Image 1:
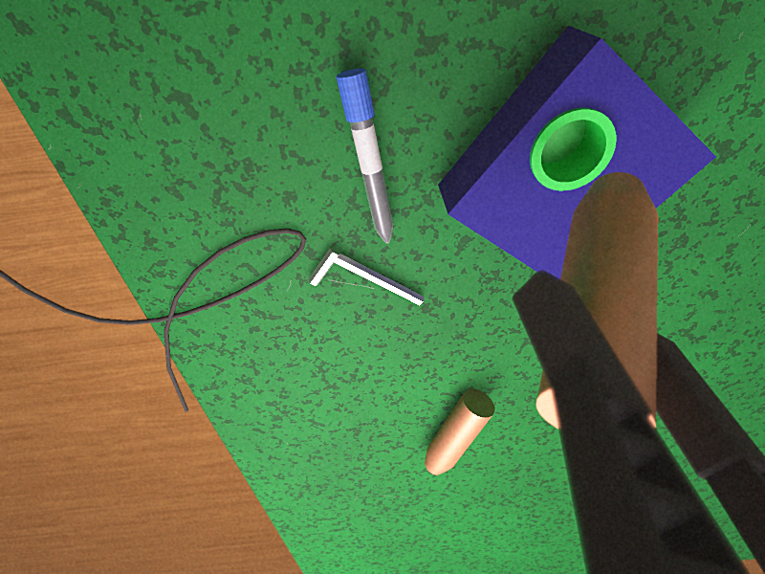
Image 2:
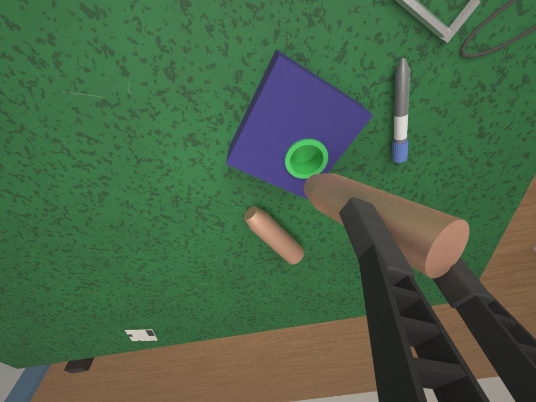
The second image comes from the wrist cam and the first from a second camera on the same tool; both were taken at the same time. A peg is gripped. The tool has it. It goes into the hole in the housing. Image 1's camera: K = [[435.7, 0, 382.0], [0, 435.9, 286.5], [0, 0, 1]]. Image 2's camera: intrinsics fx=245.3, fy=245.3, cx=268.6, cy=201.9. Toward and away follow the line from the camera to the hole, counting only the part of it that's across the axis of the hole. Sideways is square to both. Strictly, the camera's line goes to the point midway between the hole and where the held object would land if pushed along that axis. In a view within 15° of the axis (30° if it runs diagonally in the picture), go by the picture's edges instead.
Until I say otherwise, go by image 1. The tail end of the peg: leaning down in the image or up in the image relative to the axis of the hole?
Down
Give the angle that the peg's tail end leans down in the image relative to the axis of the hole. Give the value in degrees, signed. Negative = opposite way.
25
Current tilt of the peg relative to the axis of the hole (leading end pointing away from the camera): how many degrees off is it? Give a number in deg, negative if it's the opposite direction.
12
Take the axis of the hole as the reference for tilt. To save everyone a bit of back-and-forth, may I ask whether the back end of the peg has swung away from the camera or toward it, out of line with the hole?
Toward
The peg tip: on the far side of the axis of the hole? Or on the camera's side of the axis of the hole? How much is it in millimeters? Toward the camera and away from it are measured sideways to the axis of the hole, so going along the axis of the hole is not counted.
Far side, 0.6 mm
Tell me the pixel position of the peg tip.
(616, 193)
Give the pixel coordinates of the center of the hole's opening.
(573, 152)
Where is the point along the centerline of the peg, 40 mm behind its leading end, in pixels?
(604, 299)
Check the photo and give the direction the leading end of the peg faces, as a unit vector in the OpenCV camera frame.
[0.37, -0.73, 0.58]
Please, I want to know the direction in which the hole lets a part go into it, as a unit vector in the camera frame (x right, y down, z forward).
[-0.05, -0.62, 0.78]
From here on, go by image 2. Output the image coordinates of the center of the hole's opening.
(306, 160)
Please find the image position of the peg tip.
(314, 186)
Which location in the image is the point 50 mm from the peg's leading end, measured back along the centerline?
(392, 223)
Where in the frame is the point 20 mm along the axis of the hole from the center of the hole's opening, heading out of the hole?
(312, 177)
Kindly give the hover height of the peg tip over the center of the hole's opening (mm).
29.7 mm
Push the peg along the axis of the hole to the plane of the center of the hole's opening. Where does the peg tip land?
(305, 160)
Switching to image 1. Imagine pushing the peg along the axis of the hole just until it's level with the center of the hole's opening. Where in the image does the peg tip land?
(574, 153)
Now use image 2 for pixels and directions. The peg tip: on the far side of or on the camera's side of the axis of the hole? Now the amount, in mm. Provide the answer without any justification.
Camera's side, 0.5 mm
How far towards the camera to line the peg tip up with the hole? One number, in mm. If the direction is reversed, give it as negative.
-0.5
